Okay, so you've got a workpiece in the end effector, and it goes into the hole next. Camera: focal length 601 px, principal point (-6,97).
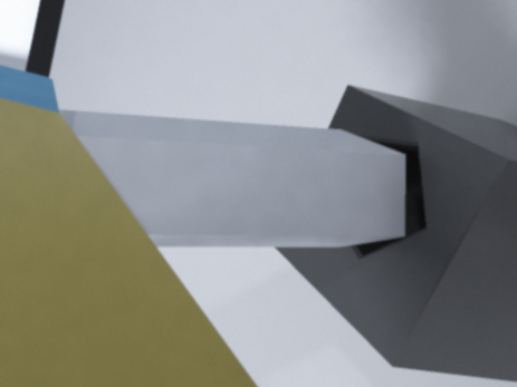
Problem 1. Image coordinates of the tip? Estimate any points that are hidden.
(359,190)
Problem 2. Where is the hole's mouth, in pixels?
(372,192)
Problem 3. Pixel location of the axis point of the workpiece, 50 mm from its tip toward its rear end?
(215,185)
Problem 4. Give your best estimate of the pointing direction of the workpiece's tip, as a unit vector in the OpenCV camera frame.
[0.95, 0.07, 0.29]
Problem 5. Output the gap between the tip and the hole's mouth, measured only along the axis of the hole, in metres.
0.0044 m
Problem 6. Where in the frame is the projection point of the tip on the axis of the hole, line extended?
(359,190)
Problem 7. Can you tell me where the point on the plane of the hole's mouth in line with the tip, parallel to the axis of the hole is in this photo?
(372,192)
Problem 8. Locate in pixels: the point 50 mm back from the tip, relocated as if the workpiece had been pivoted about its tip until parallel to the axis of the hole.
(207,161)
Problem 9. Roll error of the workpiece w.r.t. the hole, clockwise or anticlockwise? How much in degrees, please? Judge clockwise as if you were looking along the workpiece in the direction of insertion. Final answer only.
Clockwise, 13 degrees
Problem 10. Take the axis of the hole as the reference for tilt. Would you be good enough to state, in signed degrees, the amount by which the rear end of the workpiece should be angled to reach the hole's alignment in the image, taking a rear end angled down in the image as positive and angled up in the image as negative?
-7°
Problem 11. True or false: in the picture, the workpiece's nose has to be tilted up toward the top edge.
False
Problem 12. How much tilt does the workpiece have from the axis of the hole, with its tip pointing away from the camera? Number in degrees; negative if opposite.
5
